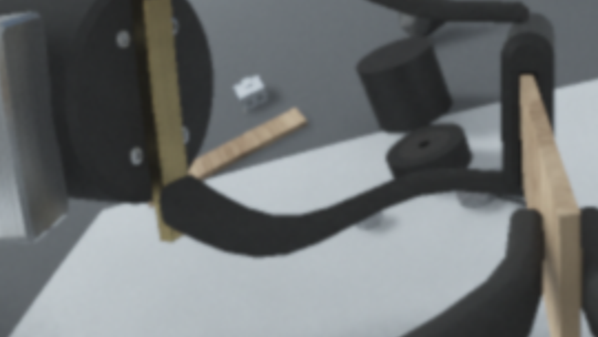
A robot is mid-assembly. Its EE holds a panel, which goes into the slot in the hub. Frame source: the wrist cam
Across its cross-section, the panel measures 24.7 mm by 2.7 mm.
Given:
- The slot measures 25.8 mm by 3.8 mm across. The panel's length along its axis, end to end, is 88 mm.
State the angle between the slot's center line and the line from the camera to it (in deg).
14 degrees
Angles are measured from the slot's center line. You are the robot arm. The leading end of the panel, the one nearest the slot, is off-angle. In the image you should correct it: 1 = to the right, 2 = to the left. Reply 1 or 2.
1
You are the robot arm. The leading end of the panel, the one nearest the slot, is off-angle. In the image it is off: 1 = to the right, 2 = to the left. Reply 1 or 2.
2
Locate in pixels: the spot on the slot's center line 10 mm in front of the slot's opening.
(526, 141)
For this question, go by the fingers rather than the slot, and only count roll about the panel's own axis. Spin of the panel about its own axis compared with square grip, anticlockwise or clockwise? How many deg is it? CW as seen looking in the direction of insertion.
0 degrees
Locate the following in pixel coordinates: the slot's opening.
(528, 129)
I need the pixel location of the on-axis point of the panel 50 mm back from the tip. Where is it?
(545, 206)
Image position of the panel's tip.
(527, 131)
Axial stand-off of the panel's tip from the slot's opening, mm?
Unclear from nearly end-on: roughly 0 to 3 mm. A side view would settle it.
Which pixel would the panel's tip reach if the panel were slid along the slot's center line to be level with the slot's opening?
(528, 130)
